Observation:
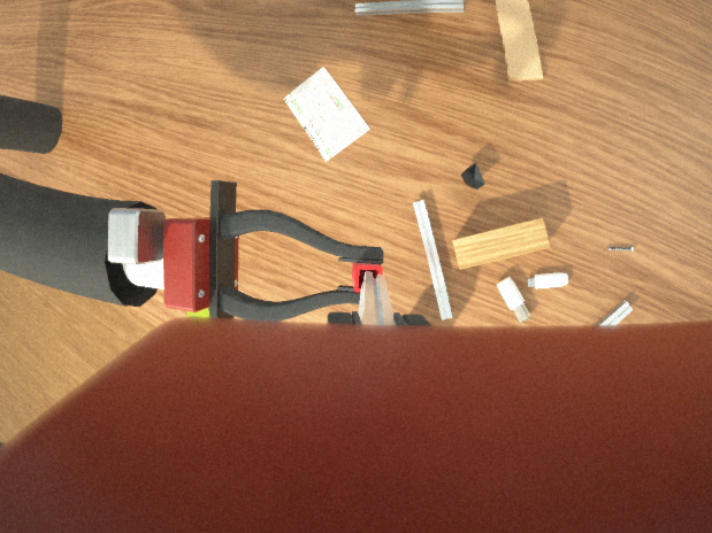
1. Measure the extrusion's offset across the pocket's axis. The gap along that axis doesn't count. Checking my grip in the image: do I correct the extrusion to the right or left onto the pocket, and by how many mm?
Left, 2 mm
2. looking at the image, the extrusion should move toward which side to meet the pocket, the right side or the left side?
the left side
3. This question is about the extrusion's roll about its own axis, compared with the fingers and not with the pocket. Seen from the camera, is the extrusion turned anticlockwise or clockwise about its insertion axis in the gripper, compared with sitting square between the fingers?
Clockwise
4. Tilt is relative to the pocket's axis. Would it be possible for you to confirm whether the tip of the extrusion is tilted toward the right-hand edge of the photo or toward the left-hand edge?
It is tilted toward the right-hand edge.
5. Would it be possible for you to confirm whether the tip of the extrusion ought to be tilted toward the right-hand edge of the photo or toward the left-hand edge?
It ought to be tilted toward the left-hand edge.
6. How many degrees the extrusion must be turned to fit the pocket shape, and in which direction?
12.0° counterclockwise
